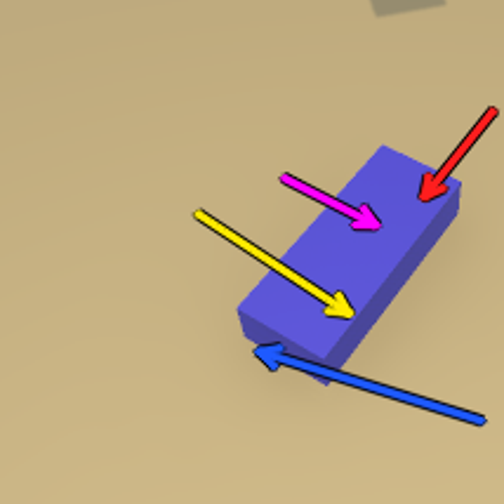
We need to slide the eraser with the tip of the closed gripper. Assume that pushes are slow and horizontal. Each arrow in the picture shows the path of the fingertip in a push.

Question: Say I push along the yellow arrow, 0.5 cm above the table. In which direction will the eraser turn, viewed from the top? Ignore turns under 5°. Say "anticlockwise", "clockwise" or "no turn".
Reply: anticlockwise
